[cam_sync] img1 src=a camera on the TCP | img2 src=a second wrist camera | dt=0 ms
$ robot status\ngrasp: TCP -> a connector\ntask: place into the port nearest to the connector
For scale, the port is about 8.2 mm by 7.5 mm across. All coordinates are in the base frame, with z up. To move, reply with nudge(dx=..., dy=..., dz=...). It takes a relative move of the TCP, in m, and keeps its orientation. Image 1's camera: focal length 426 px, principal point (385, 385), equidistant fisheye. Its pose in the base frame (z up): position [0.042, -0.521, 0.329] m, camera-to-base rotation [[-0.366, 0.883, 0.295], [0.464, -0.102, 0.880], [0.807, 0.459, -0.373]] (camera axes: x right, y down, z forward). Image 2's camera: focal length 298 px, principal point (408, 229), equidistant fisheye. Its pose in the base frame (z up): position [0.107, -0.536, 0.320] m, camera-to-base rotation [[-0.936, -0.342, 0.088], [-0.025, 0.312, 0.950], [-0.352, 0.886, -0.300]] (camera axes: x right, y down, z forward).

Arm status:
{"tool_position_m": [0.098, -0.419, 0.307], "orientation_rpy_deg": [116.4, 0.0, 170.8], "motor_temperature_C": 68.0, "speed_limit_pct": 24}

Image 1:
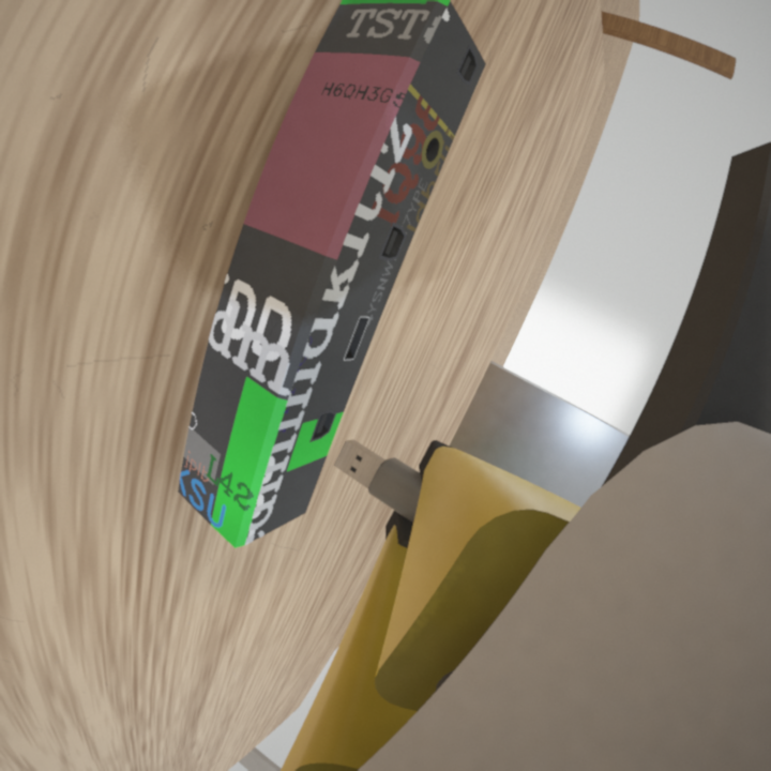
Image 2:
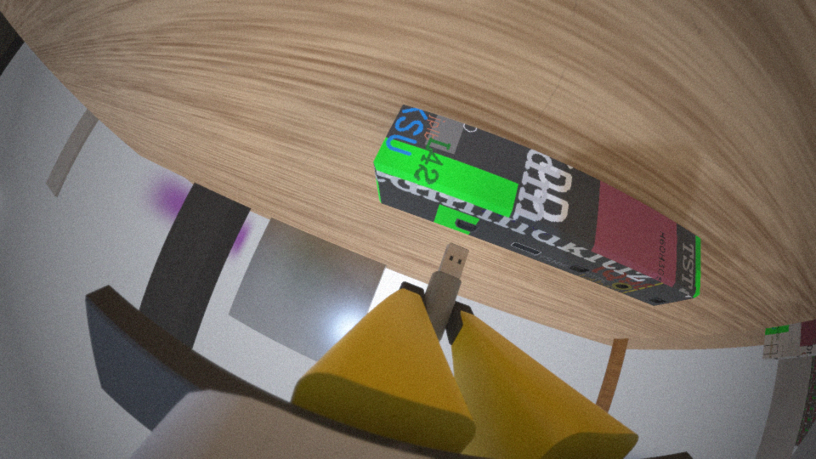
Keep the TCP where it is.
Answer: nudge(dx=0.000, dy=0.000, dz=0.000)
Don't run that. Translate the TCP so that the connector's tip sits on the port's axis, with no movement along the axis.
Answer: nudge(dx=-0.001, dy=0.004, dz=0.000)
